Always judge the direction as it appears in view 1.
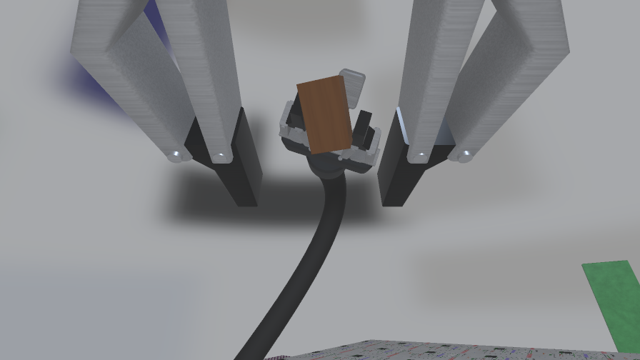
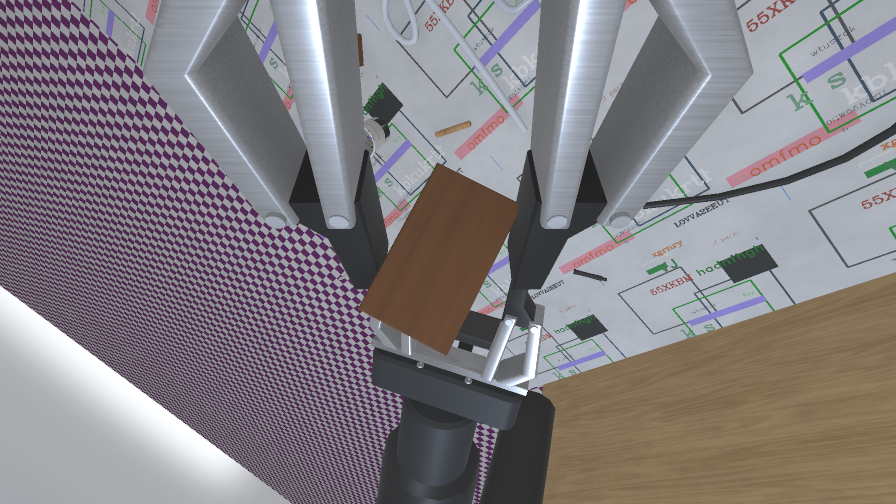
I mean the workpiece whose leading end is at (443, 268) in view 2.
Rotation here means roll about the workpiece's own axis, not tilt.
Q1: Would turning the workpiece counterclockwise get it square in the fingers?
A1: No

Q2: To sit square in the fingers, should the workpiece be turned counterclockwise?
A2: No
